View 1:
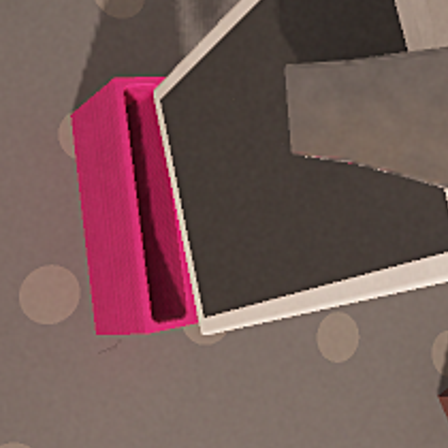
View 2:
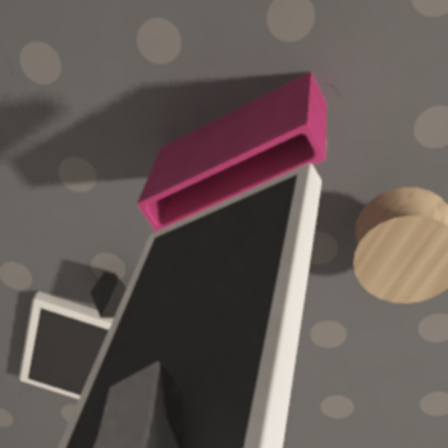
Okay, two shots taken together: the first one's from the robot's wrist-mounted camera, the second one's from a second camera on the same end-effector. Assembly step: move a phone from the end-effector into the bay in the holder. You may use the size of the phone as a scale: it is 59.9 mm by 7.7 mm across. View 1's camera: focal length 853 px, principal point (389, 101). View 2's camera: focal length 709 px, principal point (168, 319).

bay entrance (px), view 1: (155, 199)
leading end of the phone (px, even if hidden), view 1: (190, 207)
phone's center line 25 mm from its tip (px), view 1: (227, 184)
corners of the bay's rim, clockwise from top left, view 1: (123, 86), (158, 84), (188, 316), (153, 323)
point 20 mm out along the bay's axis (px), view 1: (183, 189)
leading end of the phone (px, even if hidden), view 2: (230, 208)
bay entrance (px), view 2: (226, 182)
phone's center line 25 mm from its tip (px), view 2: (216, 255)
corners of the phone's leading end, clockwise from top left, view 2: (154, 234), (309, 164), (317, 178), (163, 245)
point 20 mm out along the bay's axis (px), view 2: (219, 212)
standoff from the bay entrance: 21.6 mm
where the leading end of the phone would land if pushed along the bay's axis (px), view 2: (238, 176)
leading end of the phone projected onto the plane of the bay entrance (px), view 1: (160, 217)
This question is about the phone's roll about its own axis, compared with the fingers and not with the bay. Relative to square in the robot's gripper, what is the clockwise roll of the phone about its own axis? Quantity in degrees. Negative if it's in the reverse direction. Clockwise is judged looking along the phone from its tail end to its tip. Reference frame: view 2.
0
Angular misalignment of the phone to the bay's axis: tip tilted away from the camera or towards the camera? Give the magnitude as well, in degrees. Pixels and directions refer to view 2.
4° towards
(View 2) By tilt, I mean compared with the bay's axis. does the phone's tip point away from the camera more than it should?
no
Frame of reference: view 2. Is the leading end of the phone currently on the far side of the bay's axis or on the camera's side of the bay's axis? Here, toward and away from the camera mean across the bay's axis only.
camera's side
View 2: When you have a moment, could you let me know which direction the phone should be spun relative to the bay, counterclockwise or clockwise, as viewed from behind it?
Clockwise
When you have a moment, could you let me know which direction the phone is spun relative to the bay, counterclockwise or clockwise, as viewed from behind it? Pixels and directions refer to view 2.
Counterclockwise
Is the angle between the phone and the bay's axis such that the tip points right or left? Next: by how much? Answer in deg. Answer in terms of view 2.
3° right
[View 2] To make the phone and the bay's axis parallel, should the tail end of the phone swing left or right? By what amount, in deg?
3° right
